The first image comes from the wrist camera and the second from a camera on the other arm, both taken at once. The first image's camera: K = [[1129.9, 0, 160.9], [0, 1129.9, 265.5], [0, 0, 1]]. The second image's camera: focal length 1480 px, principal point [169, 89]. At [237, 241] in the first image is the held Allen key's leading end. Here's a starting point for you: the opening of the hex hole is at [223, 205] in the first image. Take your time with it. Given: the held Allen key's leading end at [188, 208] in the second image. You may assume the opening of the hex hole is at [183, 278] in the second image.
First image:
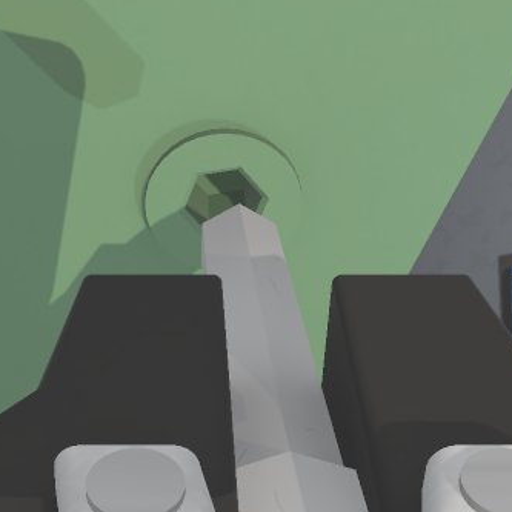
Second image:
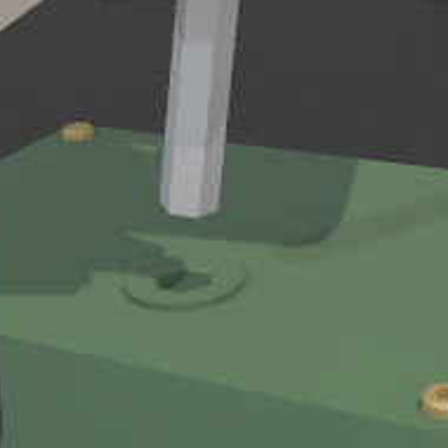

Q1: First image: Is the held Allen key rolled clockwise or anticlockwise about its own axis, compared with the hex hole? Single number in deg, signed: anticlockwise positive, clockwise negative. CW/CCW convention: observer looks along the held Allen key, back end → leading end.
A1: +20
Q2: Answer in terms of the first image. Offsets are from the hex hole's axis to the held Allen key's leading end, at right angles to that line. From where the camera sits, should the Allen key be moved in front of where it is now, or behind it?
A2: behind
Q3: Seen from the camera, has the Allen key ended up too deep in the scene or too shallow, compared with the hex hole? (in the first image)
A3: Too shallow
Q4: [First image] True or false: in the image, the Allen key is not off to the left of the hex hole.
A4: True
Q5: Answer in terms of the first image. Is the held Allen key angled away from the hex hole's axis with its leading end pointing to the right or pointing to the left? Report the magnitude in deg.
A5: 2° left
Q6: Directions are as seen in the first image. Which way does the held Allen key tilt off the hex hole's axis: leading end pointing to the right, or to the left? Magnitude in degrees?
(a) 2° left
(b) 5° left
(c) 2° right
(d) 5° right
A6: a
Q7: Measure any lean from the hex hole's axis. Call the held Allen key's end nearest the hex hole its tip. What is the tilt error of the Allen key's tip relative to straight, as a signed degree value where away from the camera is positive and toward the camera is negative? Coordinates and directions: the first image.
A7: +10°
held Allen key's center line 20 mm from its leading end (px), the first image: [253, 329]
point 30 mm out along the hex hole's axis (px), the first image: [233, 379]
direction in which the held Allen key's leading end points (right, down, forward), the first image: [0.00, -0.37, 0.93]
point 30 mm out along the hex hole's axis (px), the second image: [164, 68]
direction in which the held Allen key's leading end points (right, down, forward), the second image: [-0.08, 0.94, 0.34]
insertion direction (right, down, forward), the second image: [0.08, 0.96, 0.28]
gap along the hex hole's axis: 11 mm
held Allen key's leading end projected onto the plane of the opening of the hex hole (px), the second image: [194, 281]
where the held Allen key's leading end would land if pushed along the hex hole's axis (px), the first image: [234, 189]
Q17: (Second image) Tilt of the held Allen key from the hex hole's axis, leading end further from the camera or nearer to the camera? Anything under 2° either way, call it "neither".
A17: further
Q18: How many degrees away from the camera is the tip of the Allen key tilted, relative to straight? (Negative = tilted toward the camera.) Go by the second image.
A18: 4°
